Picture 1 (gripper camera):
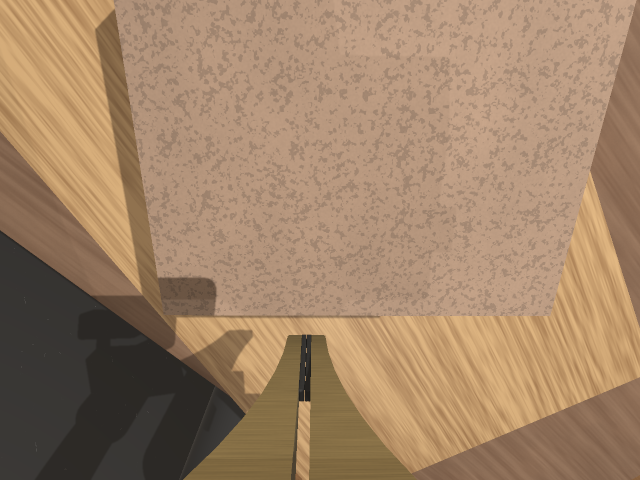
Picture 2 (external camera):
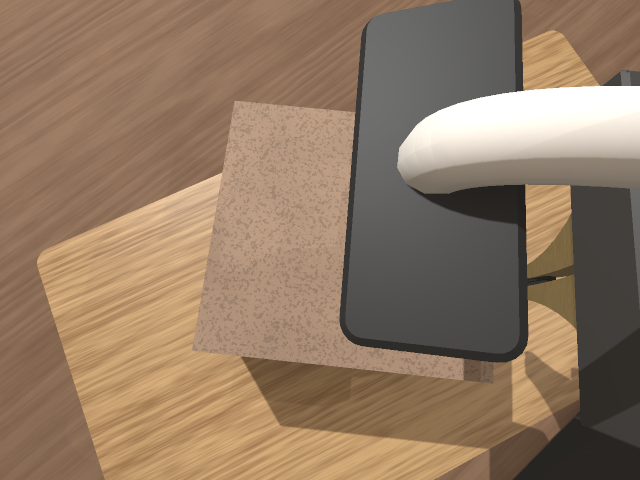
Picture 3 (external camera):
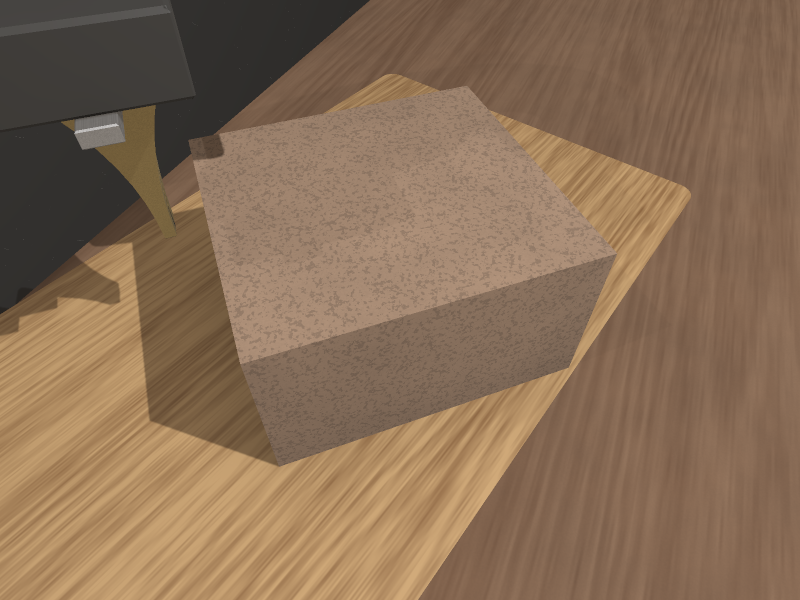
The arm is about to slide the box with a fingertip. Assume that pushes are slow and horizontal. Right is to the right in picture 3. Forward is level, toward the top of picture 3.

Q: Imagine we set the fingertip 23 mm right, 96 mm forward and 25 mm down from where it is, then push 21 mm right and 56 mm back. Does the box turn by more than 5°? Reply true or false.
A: true
